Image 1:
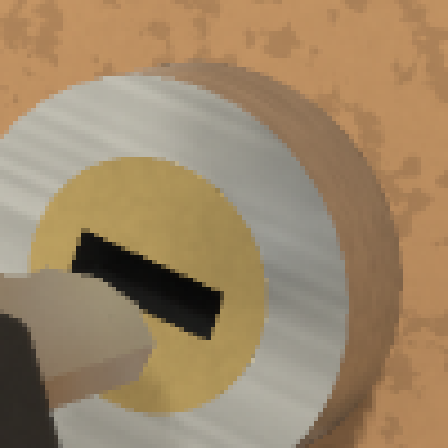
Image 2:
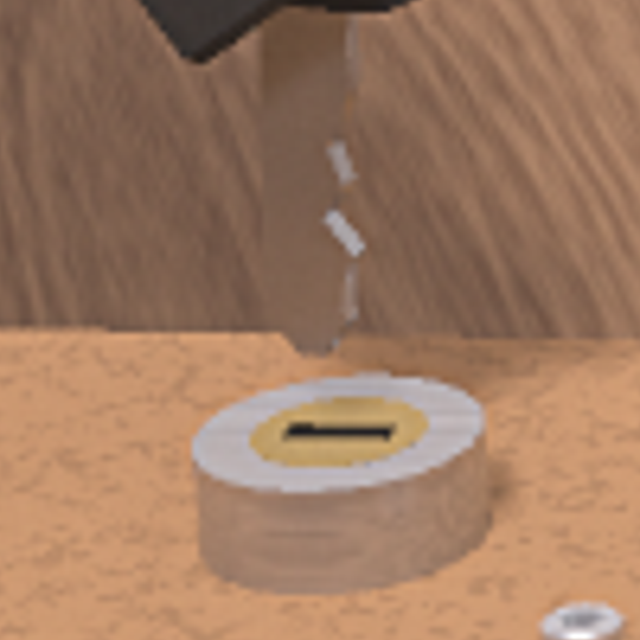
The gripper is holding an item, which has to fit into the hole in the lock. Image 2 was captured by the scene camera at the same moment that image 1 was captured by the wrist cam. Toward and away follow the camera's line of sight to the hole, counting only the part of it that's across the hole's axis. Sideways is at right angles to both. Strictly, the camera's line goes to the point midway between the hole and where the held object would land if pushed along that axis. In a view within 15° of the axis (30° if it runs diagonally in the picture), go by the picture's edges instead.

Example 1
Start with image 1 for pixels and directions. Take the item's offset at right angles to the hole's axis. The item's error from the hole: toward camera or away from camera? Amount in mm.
Toward camera, 1.0 mm.
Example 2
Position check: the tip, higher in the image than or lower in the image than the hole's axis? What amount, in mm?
lower, 0.5 mm
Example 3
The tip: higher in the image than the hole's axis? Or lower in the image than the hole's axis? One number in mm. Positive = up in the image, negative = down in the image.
-0.5
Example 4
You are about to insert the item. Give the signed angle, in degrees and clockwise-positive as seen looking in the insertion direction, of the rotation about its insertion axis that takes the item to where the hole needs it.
-9.3°
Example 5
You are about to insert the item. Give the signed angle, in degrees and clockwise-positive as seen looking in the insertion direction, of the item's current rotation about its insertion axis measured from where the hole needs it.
+9.3°
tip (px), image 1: (109, 309)
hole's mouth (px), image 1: (145, 284)
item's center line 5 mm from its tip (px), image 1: (65, 322)
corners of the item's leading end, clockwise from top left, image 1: (100, 278), (137, 304), (119, 339), (82, 313)
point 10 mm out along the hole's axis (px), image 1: (67, 314)
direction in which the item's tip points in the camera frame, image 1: [0.58, 0.04, 0.81]
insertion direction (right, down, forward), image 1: [0.54, 0.01, 0.84]
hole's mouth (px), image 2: (339, 432)
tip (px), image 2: (318, 349)
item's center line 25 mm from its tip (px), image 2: (311, 58)
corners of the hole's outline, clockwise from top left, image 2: (291, 424), (397, 426), (387, 440), (279, 438)
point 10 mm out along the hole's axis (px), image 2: (330, 317)
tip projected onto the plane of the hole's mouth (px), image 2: (324, 433)
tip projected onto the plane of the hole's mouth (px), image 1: (164, 287)
